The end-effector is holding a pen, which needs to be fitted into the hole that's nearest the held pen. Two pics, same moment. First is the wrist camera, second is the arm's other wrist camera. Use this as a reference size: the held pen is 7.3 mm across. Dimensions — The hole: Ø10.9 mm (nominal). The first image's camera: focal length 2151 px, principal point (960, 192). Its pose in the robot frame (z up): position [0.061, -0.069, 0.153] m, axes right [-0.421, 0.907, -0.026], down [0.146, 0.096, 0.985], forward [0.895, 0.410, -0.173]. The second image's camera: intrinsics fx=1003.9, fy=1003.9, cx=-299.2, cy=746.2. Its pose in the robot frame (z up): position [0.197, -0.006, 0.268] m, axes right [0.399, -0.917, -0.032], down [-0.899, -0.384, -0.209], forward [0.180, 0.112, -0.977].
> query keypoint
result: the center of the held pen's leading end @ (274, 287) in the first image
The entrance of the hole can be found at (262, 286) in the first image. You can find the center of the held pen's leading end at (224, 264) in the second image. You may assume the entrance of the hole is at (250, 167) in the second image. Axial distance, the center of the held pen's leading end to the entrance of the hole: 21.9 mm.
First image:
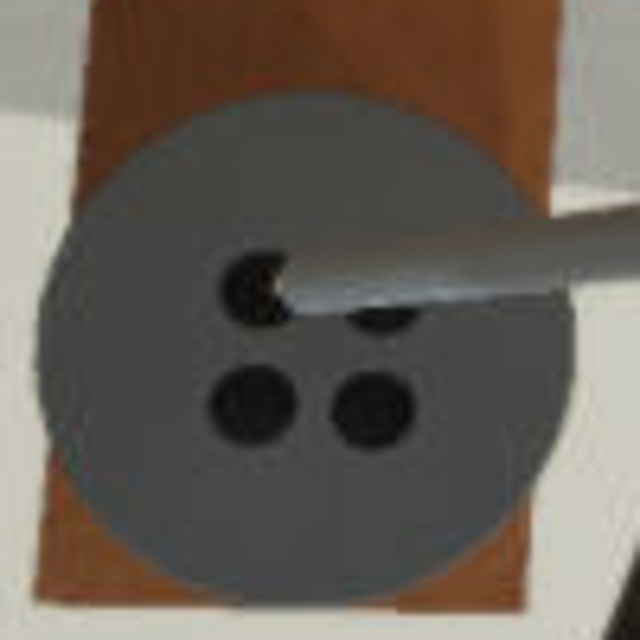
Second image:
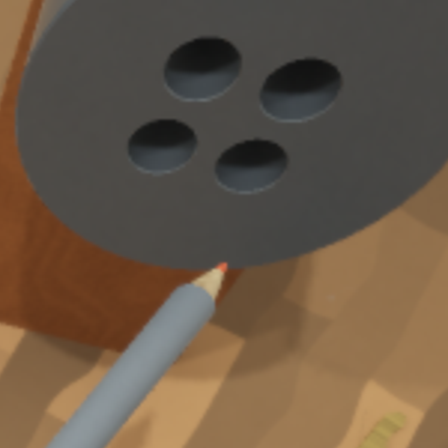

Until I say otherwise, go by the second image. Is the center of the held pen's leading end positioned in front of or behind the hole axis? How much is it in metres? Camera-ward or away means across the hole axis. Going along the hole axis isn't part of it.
in front, 0.0028 m
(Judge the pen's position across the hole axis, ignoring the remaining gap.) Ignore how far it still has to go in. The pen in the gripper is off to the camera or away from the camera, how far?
To the camera, 2.8 mm.
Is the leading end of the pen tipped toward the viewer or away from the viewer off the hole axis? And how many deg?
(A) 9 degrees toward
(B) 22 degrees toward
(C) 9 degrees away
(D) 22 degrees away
C
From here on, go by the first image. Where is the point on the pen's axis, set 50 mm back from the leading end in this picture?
(473, 261)
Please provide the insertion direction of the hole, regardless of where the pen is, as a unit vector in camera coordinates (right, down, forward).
[-0.31, 0.16, 0.94]
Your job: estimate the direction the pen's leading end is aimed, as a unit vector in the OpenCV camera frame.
[-0.65, 0.09, 0.75]
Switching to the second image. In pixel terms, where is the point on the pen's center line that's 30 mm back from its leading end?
(120, 391)
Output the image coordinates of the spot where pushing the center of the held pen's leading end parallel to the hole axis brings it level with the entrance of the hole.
(249, 154)
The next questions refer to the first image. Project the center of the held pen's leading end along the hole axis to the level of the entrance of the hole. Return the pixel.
(272, 306)
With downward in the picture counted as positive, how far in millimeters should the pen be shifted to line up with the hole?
-2.5 mm
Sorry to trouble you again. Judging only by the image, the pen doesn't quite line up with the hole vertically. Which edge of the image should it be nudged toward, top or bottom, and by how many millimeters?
Top, 2.5 mm
